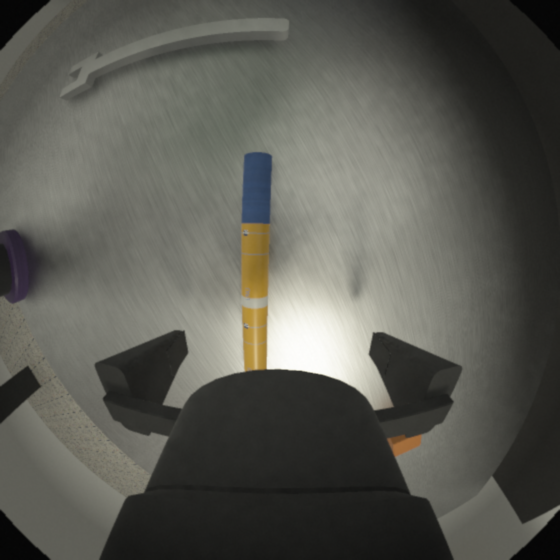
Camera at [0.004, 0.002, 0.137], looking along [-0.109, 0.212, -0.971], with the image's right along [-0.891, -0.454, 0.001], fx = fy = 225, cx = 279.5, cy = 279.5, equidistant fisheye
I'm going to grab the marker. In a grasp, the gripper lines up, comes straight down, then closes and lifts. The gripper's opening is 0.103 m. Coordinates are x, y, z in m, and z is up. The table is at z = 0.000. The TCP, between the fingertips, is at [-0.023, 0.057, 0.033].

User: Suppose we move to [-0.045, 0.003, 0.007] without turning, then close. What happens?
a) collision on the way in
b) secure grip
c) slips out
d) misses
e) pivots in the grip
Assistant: a

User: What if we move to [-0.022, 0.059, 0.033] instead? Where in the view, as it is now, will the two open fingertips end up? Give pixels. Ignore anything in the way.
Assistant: [183, 342] and [367, 345]

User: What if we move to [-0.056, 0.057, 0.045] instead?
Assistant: [236, 380] and [416, 370]

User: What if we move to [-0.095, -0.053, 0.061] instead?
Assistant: [436, 223] and [538, 246]
